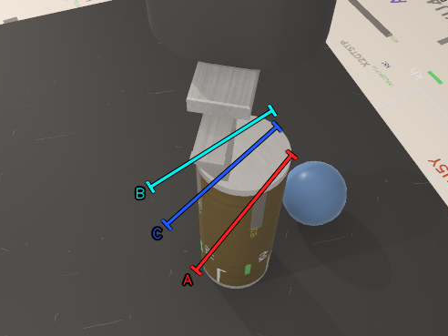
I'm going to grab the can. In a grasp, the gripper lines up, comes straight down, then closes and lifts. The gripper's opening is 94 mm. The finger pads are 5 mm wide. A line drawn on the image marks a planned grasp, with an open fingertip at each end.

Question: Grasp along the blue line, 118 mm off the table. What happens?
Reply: It's held firmly, and lifts cleanly.
